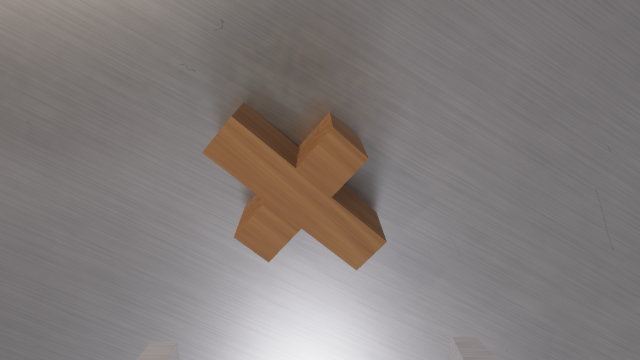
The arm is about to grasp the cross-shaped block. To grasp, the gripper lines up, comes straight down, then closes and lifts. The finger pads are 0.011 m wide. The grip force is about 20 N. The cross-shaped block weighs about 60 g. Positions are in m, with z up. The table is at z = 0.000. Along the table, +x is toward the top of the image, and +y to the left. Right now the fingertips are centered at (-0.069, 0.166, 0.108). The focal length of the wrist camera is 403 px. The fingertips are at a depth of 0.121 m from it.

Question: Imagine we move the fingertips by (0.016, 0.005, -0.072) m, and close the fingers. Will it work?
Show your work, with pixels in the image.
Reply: Open fingertips: (211, 203) and (391, 201)
Their height above the table: 0.036 m
Way in: clear.
Between the pads: nothing. They close 0.003 m short of it.
Answer: No.

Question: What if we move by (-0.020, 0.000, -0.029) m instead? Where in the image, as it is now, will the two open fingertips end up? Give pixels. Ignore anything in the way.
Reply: (208, 336) and (418, 332)

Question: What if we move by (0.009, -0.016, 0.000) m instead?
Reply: (228, 326) and (505, 322)
